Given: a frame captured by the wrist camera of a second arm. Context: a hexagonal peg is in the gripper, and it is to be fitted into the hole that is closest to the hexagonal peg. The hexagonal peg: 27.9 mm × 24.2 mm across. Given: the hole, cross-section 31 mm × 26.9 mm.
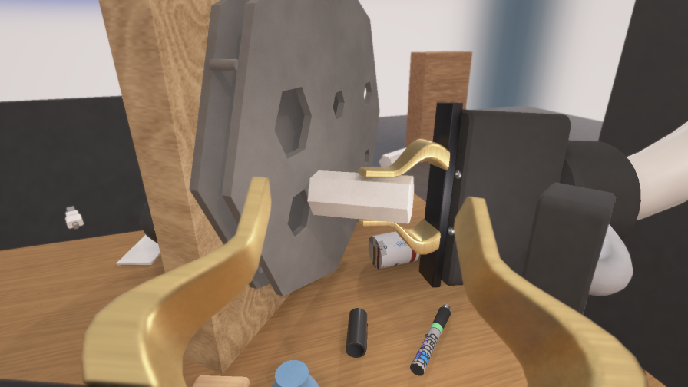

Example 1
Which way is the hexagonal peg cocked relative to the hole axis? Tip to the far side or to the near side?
near side
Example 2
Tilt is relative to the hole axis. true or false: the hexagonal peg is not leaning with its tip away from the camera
true
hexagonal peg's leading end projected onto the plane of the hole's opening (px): (300, 190)
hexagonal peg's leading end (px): (315, 192)
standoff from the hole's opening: 10 mm
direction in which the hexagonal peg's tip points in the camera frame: [-0.96, -0.07, 0.28]
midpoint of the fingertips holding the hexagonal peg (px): (358, 196)
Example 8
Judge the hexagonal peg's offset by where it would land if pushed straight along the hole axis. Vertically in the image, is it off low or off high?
High
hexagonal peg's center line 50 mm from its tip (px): (395, 198)
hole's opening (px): (300, 213)
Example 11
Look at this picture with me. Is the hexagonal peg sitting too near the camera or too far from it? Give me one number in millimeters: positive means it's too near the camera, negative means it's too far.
+5 mm
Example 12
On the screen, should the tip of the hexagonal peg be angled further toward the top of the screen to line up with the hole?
Yes
